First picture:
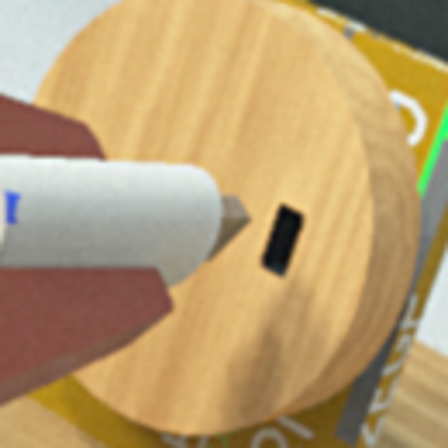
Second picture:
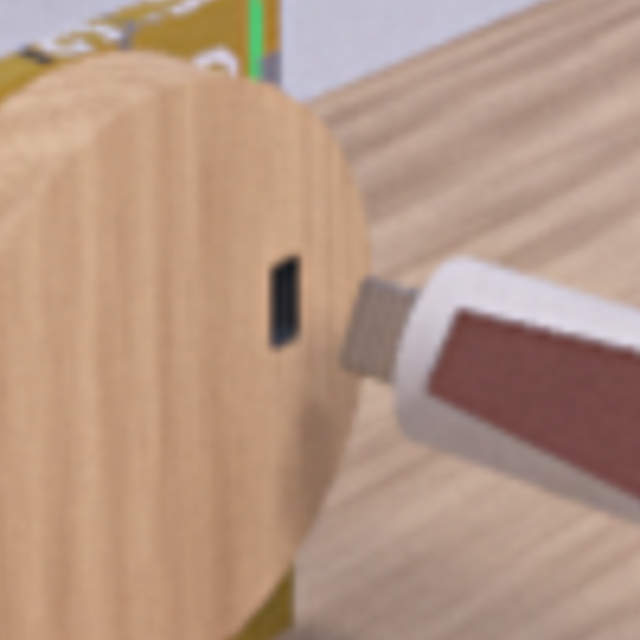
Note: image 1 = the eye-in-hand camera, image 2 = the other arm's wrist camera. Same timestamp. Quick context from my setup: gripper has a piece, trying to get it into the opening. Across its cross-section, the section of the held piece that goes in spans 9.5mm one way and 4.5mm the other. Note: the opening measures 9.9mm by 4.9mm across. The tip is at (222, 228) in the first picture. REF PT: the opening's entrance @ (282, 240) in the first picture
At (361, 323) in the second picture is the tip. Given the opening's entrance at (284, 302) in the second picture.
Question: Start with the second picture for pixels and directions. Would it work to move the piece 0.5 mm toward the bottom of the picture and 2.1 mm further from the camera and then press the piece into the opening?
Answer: No. Turn the piece 28° anticlockwise, as seen from its rear end. Then make that move, and slide it straight in.

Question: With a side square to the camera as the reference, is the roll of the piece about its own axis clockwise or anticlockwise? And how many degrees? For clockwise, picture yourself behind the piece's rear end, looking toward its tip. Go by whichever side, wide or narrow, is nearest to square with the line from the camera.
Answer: Can't tell exactly from this view: somewhere between 13° clockwise and 15° anticlockwise. I'd look again from closer, or from another side.

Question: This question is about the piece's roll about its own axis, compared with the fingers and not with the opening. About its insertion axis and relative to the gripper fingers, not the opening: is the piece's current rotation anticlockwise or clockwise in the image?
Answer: anticlockwise

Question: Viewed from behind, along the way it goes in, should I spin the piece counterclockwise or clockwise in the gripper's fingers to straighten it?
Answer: clockwise
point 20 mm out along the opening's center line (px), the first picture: (175, 248)
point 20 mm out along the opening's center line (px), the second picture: (449, 359)
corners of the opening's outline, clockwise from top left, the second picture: (268, 265), (299, 250), (301, 338), (270, 354)
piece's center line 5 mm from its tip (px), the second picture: (402, 337)
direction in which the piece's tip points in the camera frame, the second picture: [-0.62, -0.18, 0.77]
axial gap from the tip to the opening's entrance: 10.8 mm
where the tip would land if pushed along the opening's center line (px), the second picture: (274, 293)
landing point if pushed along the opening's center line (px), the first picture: (277, 225)
